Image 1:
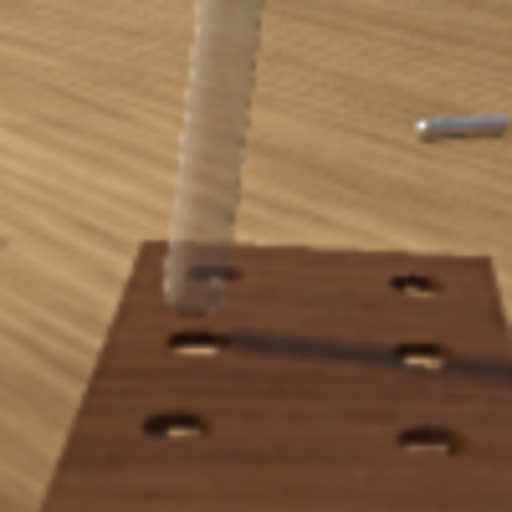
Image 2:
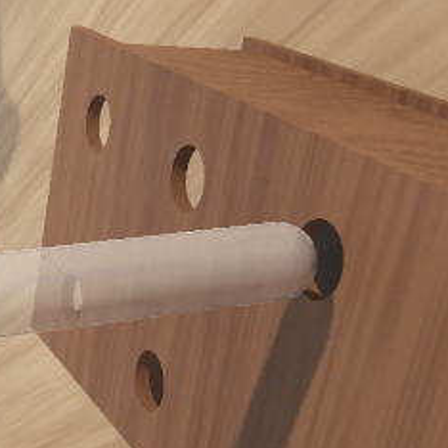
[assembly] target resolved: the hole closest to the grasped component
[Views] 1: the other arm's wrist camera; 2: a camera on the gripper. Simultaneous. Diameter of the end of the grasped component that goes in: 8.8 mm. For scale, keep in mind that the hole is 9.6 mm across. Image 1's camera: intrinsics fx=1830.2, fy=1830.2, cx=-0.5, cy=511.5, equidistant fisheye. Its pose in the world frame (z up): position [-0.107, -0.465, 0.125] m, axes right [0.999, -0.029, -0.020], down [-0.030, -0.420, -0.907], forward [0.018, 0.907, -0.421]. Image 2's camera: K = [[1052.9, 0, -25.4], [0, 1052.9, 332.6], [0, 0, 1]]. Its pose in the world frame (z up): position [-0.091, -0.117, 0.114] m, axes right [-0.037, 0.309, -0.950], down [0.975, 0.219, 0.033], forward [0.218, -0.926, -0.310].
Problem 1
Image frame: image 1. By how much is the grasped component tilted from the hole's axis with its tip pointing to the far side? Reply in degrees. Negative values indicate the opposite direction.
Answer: 1
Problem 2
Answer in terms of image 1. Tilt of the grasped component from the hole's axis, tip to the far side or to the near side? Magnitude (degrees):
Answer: 1° to the far side
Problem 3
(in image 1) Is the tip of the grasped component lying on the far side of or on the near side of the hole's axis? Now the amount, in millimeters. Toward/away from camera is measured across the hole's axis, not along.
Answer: 2.8 mm to the far side
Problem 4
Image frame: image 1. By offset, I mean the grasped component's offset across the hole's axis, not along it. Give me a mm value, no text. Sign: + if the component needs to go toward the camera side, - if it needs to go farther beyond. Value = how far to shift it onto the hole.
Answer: 2.8
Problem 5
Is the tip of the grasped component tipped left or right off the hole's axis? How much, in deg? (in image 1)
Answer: 6° left
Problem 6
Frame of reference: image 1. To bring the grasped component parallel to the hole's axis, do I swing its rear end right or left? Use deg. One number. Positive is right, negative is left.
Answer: -6
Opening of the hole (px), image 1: (198, 341)
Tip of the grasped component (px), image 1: (191, 314)
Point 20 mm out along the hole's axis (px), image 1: (201, 206)
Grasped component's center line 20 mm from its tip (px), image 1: (208, 181)
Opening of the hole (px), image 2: (317, 259)
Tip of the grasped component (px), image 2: (310, 257)
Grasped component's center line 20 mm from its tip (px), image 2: (147, 277)
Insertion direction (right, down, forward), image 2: [0.95, -0.03, 0.31]
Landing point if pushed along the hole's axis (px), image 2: (333, 257)
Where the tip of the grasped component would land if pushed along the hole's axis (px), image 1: (191, 334)
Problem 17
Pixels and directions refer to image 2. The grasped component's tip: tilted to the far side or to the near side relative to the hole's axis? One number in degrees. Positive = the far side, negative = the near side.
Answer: -3
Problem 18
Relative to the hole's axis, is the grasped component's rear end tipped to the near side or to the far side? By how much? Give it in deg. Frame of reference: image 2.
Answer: 3° to the far side
